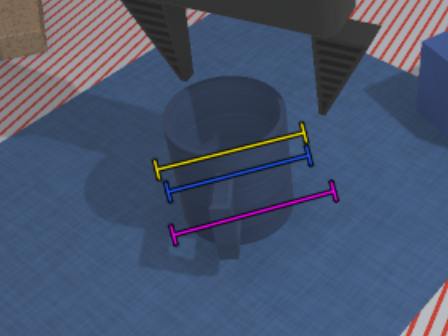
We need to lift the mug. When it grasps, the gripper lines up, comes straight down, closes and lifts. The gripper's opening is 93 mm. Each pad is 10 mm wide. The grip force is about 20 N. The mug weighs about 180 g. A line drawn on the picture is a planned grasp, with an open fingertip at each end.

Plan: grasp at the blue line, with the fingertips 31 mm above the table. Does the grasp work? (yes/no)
yes
